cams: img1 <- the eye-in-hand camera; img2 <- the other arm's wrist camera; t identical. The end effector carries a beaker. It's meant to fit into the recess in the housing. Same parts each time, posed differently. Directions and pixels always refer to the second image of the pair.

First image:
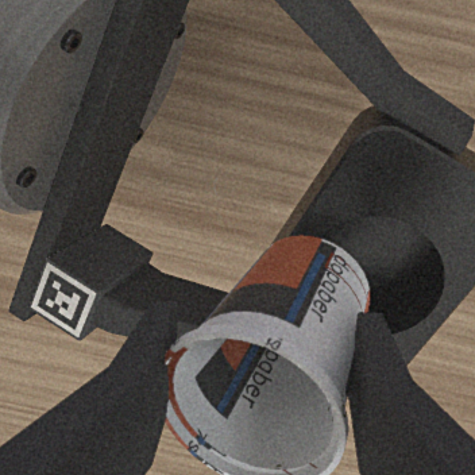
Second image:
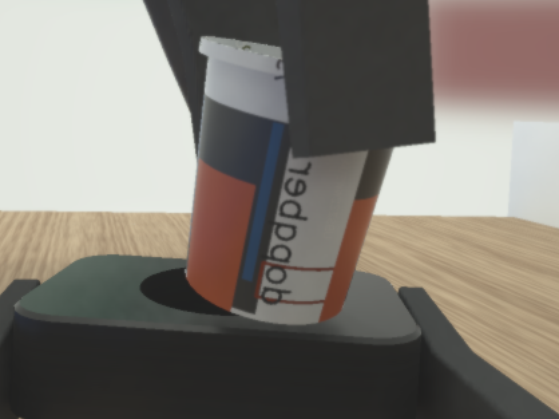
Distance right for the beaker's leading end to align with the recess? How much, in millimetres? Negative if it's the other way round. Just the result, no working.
-6
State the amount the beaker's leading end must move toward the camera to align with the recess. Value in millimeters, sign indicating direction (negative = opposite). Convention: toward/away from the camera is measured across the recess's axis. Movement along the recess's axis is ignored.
-12
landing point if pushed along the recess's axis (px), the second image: (263, 310)

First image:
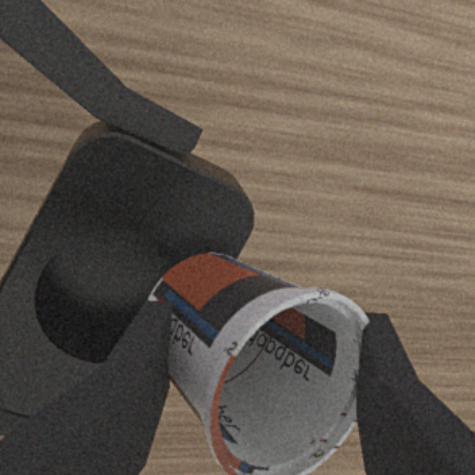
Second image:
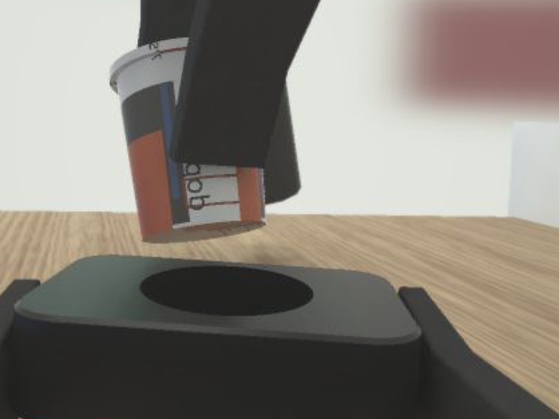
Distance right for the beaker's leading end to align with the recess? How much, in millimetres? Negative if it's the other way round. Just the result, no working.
5
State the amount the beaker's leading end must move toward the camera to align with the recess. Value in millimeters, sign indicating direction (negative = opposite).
17
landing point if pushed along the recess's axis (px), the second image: (203, 263)

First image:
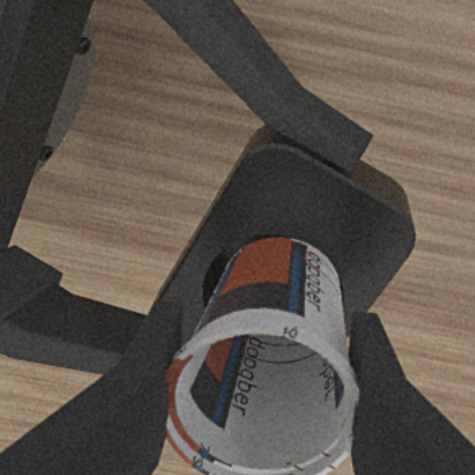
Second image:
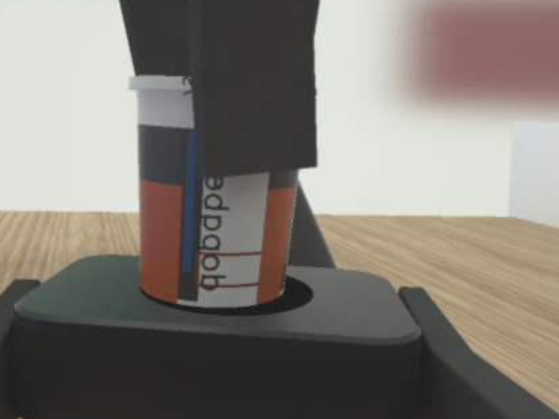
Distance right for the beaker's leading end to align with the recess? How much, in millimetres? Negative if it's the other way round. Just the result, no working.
3
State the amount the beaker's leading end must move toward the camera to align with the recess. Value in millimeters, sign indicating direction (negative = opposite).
1
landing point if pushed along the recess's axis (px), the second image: (212, 285)
